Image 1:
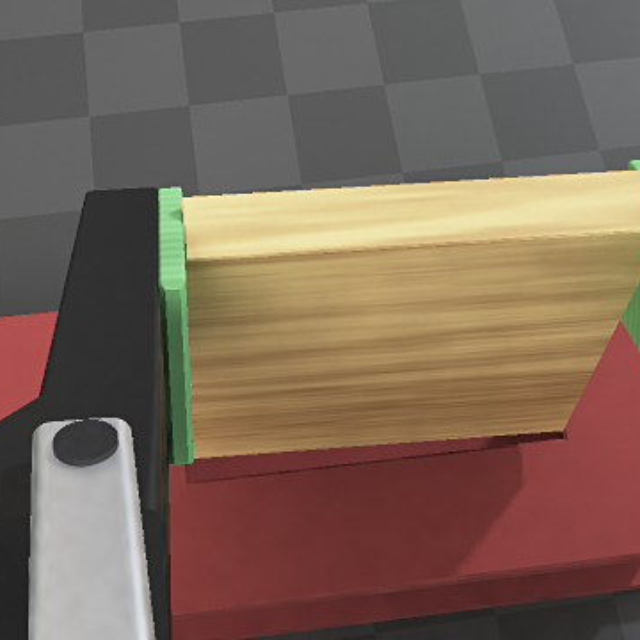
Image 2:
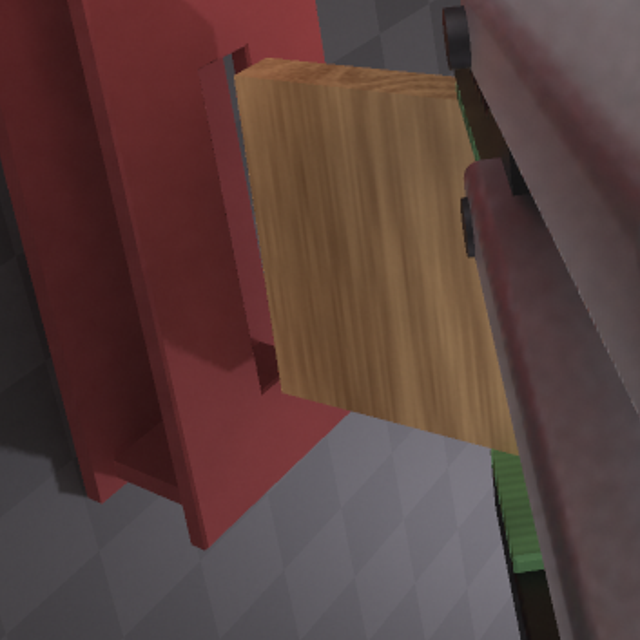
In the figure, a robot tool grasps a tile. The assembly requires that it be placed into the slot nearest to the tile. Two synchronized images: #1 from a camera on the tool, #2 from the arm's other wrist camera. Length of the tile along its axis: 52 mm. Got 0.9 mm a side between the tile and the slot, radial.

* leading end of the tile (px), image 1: (376, 418)
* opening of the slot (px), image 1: (374, 424)
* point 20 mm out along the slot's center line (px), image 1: (388, 374)
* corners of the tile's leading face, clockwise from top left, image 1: (191, 404), (551, 378), (562, 431), (194, 459)
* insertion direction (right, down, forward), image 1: [-0.03, 0.57, 0.82]
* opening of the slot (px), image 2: (254, 223)
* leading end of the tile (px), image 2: (273, 229)
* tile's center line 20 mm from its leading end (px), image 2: (401, 252)
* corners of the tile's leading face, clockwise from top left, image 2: (232, 75), (265, 57), (309, 365), (280, 392)
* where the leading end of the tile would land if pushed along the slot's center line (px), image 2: (254, 224)
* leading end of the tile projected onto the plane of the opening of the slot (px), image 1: (374, 426)
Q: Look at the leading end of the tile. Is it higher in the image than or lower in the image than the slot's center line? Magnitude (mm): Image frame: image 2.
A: 0.1 mm lower
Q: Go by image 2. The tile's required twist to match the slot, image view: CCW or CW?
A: CCW
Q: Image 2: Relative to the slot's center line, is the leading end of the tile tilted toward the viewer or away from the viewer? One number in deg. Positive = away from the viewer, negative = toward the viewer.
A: -4
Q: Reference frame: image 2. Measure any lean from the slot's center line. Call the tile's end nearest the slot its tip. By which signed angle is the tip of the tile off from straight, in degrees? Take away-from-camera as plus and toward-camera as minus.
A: -4°
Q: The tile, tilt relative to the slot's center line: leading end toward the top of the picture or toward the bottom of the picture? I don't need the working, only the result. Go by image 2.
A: down
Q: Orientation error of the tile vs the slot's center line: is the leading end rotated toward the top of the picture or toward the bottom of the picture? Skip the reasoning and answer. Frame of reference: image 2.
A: down
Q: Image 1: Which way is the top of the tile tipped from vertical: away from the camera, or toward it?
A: away
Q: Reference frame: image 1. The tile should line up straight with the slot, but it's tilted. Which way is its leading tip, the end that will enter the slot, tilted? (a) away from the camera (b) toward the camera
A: b
